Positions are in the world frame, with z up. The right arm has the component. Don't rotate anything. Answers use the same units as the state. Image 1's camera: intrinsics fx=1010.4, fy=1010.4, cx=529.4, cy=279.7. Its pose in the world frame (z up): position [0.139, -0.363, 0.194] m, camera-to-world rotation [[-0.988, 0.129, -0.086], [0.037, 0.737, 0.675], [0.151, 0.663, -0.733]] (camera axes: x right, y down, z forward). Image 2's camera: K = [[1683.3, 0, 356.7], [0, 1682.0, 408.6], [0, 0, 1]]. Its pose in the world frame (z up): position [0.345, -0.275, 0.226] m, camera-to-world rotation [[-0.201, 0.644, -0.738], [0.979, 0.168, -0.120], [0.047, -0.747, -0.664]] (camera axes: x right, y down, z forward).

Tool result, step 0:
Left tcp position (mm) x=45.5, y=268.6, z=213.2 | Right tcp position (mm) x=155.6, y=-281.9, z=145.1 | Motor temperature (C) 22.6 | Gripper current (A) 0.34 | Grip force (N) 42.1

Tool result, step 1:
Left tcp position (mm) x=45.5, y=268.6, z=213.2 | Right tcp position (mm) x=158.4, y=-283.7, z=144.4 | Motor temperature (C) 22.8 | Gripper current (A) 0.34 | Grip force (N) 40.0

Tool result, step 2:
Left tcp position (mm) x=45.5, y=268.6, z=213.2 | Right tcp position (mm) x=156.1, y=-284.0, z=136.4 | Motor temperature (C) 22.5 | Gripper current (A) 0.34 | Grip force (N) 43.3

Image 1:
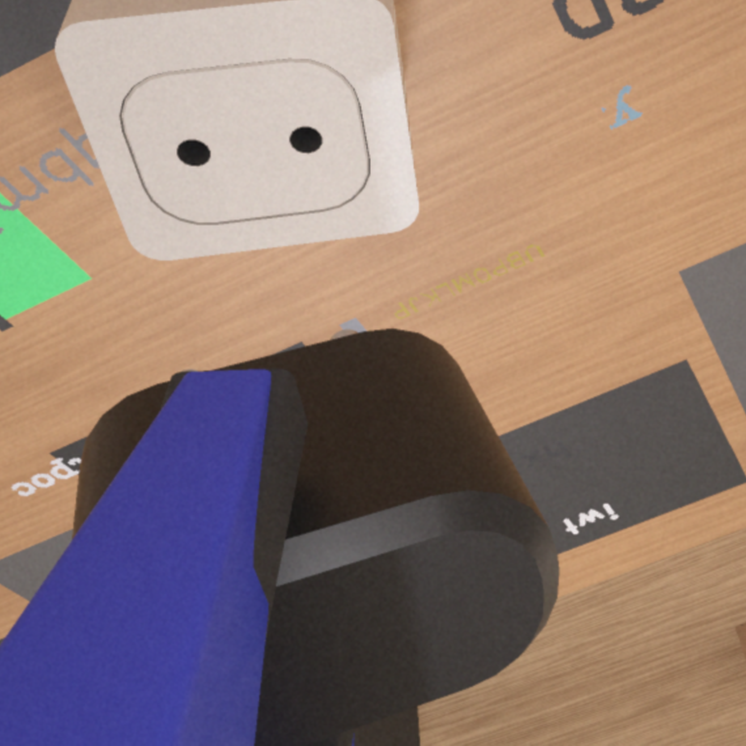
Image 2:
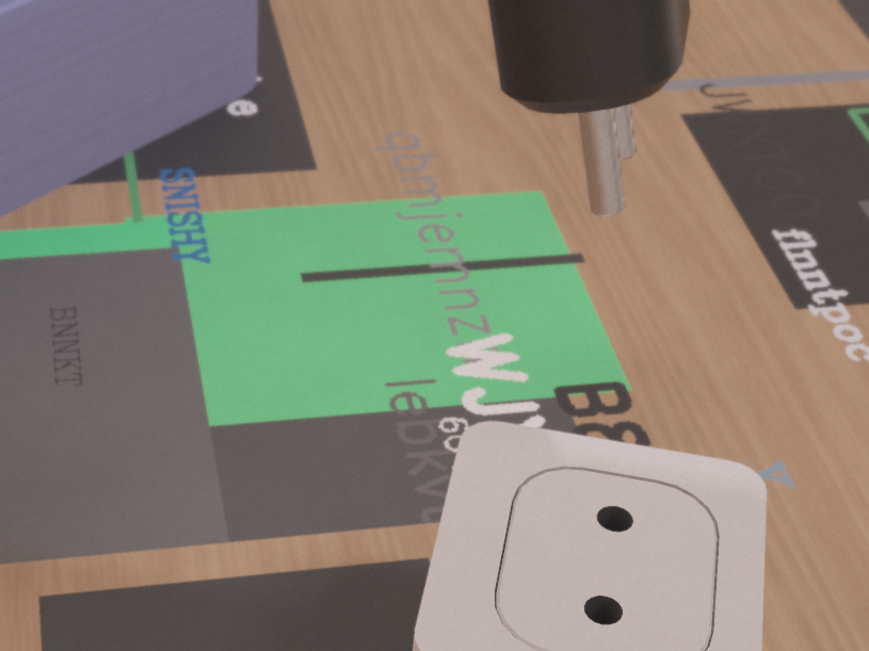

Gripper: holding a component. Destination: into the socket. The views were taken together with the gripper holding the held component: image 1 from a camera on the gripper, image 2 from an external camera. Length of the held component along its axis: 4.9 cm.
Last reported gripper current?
0.34 A
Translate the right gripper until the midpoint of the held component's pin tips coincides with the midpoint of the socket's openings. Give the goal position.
x=163.4, y=-275.1, z=75.4
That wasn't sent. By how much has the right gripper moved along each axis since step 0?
x=0.5, y=-2.1, z=-8.7
